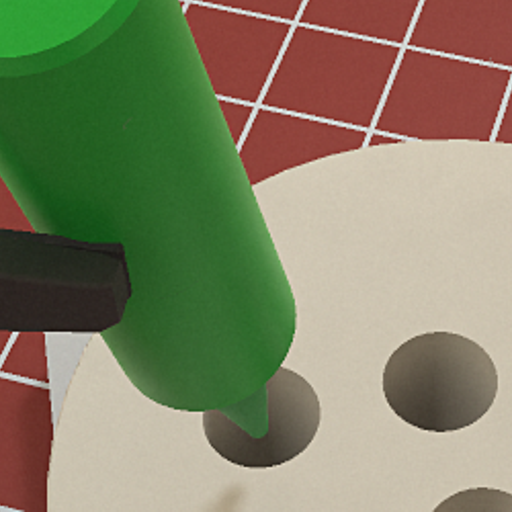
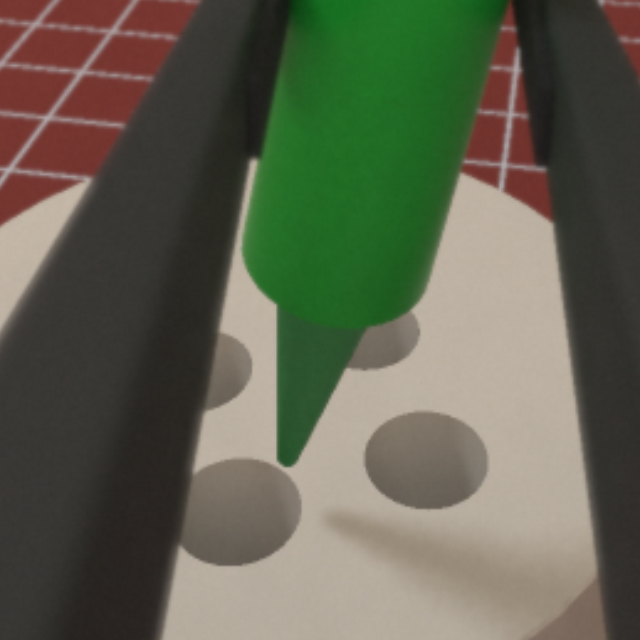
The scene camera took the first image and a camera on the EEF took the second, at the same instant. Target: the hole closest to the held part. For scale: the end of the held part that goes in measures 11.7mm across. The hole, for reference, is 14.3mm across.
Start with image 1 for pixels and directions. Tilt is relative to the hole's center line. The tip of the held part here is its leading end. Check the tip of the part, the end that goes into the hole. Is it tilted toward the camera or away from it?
Away from it
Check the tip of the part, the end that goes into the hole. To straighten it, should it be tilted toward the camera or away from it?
Toward the camera
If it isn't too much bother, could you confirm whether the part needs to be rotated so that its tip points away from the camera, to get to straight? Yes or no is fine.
No
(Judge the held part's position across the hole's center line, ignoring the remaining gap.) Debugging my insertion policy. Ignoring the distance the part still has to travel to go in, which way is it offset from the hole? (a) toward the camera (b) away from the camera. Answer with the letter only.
a
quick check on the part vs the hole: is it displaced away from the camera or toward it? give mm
toward the camera, 5.6 mm
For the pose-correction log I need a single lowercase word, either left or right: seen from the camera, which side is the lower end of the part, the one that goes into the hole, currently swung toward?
right
